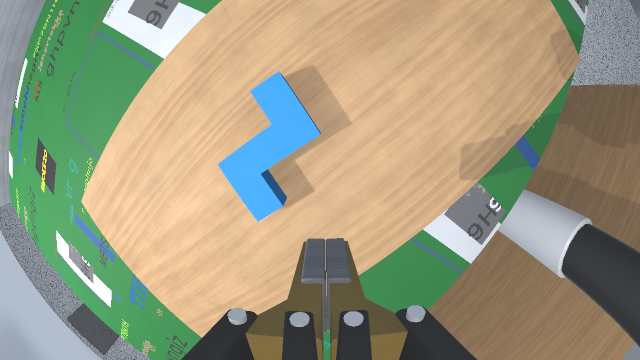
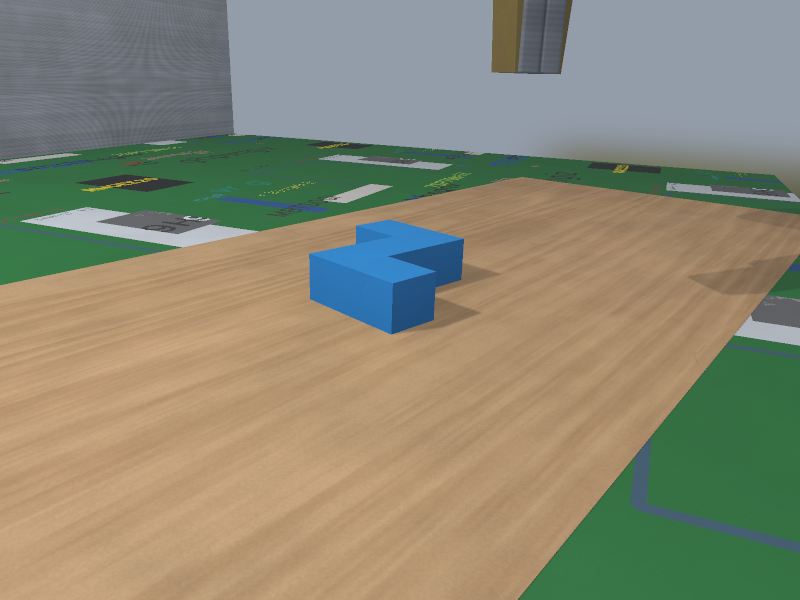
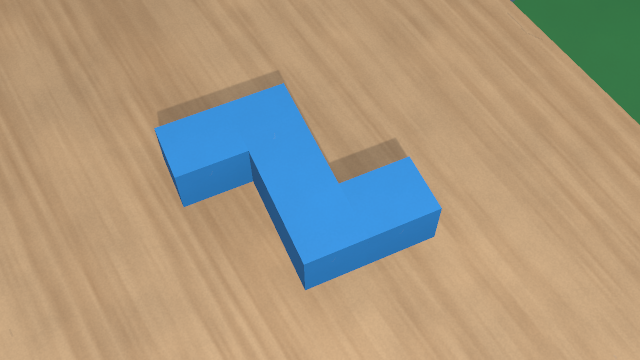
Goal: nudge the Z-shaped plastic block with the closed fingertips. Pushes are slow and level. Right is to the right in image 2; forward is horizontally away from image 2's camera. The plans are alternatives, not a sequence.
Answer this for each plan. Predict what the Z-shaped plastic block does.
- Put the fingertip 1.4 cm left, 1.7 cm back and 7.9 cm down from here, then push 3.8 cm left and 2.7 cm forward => It slides, and turns clockwise by about 25° (seen from above).
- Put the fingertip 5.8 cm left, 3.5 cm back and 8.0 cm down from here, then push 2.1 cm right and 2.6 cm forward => It slides, and turns counterclockwise by about 20° (seen from above).
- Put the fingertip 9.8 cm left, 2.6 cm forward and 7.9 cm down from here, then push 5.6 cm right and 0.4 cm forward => It slides, and turns counterclockwise by about 40° (seen from above).
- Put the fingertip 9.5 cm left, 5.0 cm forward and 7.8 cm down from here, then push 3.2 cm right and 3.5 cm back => It slides, and turns counterclockwise by about 30° (seen from above).
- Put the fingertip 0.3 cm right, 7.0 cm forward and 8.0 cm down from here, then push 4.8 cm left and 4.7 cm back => It slides, and turns clockwise by about 30° (seen from above).
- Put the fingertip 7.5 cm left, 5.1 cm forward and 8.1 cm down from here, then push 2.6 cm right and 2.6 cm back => It slides, and turns counterclockwise by about 20° (seen from above).
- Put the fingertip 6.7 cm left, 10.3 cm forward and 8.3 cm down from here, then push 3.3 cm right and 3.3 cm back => It slides, and turns clockwise by about 25° (seen from above).
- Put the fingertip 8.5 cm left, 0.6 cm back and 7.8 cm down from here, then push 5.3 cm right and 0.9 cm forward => It slides, and turns counterclockwise by about 35° (seen from above).
